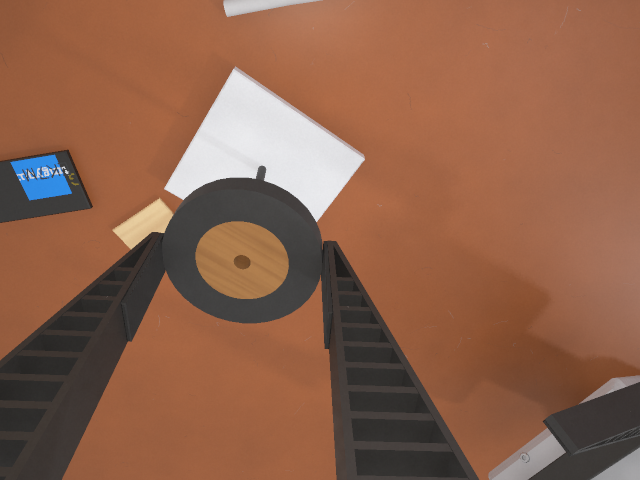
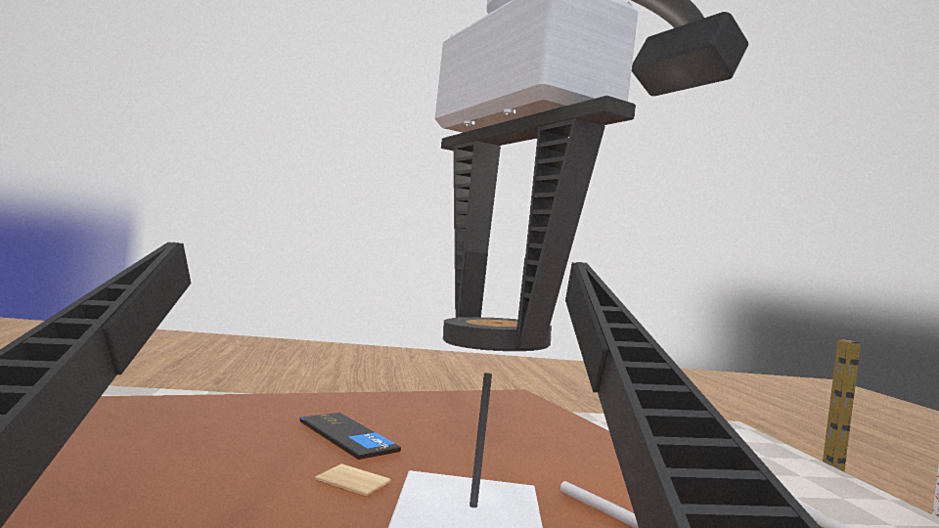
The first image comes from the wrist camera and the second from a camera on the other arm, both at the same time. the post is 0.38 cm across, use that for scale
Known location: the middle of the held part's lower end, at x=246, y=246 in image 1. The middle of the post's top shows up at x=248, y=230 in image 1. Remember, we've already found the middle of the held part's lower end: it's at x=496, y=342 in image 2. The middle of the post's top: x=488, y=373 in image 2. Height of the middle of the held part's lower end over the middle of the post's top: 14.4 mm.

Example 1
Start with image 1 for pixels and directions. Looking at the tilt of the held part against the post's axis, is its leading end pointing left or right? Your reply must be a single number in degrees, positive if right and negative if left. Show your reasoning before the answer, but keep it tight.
Leading end at x=246, y=246
10 mm back along its center line: x=241, y=263
If it were straight, that would be at x=243, y=262
The difference has a component of 1.2 px left
At about 3.34 px/mm, that's 1.2 / 3.34 = 0.4 mm
Its tail end leans asin(0.4 / 10) = 2° that way, so its leading end points right
So: 2
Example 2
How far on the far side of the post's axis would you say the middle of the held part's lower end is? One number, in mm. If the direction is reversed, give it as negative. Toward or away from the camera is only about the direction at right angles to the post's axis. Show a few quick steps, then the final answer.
Image 1: leading end at x=246, y=246, post at x=248, y=230
Image 2: leading end at x=496, y=342, post at x=488, y=373
Let g be the gap along the axis, d the offset away from image 1's camera, and s the offset to the right in image 1
s ≈ 0.7 mm
In image 1 it looks 5.0 mm out along the axis: 0.47 g + 0.88 d = 5.0
In image 2 it looks 14.1 mm out along the axis: 0.98 g - 0.07 d - 0.19 s = 14.1
Solving: g = 14.4 mm, d = -2.0 mm
So: -2.0
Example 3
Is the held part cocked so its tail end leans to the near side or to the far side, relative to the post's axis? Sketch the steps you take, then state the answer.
If it were straight, the held part would be seen about 30° from end-on
It's seen about 33° from end-on
Its tail end leans 33 - 30 = 3° to the far side, so its leading end points to the near side
So: Far side
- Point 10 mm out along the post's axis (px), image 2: x=490, y=351
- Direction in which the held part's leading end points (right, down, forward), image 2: [-0.05, 1.00, 0.01]
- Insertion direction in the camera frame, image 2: [-0.11, 0.99, 0.03]
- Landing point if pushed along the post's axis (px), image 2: x=492, y=374
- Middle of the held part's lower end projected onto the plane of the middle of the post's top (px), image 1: x=251, y=226
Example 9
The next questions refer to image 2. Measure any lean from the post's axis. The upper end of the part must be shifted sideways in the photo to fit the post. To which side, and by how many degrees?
Right, 4°
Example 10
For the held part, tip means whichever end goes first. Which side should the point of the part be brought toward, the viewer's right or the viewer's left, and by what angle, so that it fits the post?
The viewer's left, 4°
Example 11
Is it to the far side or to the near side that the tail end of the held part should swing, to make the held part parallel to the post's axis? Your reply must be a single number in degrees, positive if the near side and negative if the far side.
1
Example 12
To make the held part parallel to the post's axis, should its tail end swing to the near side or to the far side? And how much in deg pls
Near side, 1°
